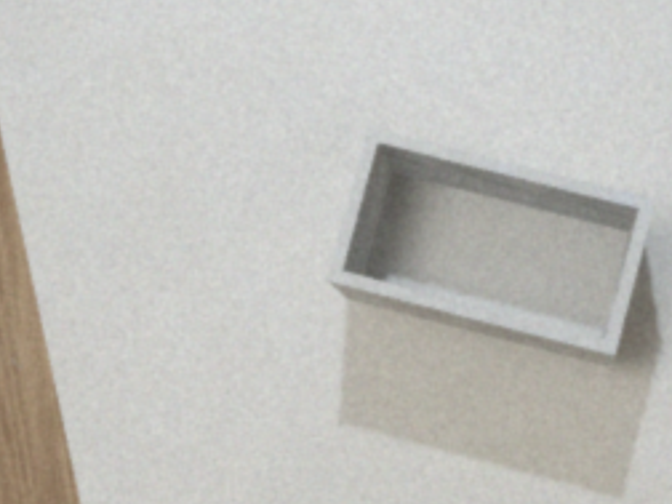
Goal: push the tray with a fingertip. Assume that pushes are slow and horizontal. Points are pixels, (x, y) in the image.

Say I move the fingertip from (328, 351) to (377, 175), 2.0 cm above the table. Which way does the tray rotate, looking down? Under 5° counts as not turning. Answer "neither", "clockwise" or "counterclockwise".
clockwise
